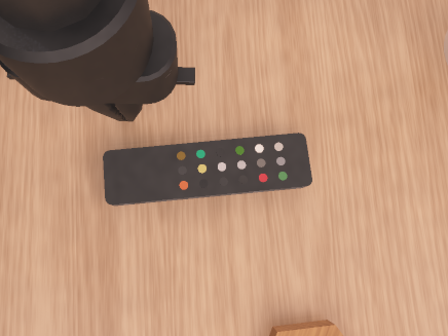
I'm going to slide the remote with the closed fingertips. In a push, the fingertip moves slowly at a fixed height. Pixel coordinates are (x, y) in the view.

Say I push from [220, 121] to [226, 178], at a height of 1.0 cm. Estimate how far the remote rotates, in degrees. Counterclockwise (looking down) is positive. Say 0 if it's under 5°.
-22
